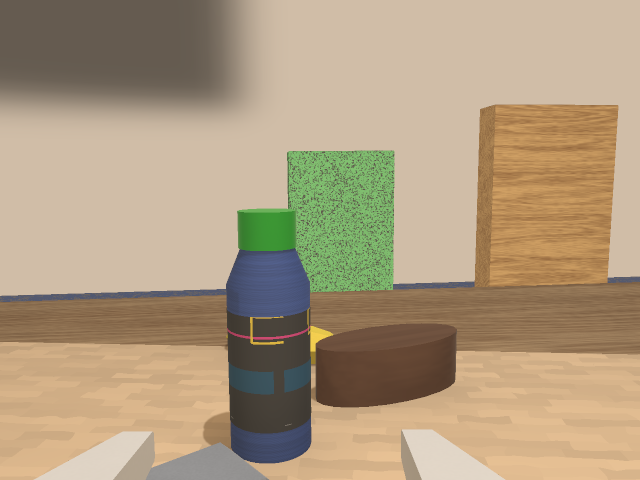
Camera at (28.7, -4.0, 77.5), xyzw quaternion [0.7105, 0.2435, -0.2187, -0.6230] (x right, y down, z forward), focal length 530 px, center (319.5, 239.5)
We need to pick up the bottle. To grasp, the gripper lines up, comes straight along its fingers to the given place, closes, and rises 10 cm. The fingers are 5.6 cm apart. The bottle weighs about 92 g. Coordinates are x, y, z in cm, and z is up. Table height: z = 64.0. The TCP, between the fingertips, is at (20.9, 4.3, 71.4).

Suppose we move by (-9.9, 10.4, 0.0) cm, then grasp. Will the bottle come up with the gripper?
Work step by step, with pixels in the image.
Open fingertips: (216, 297) and (329, 296)
Their height above the table: 7.4 cm
Way in: clear.
The fingers overlap it by 2.4 cm from their tips.
Width at the pads: 4.0 cm
Once gripped, the pads press on it head-on.
Weight: about 92 g
Center of mass: (269, 341)
The pads can hold that.
Answer: Yes.

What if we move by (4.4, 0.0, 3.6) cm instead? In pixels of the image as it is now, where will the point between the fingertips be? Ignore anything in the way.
(467, 322)

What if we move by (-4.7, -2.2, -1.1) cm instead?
(81, 462)

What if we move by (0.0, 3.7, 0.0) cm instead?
(367, 390)

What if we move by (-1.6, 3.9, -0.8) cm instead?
(327, 401)
